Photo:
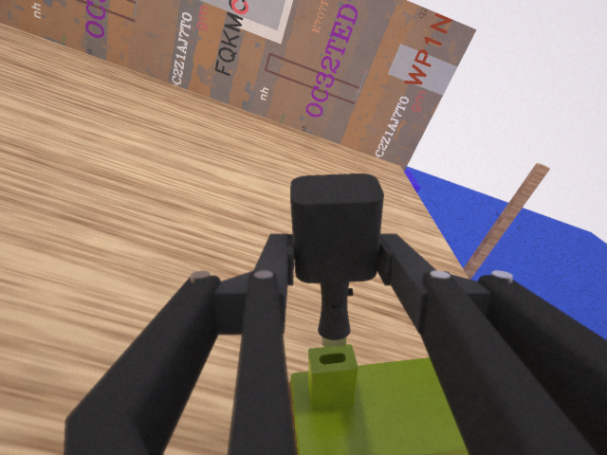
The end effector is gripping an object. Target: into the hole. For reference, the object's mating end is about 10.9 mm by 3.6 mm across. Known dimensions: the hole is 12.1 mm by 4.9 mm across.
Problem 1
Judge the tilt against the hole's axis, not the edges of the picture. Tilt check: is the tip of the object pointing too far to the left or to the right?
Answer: right
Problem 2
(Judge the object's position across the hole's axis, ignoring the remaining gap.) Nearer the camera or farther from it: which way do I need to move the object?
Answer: Farther from it.
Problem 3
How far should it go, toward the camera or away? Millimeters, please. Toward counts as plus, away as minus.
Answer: -1 mm
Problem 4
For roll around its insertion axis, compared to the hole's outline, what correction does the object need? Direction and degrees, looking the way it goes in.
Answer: Counterclockwise 6°
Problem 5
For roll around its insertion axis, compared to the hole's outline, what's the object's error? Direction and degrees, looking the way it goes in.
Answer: Clockwise 6°
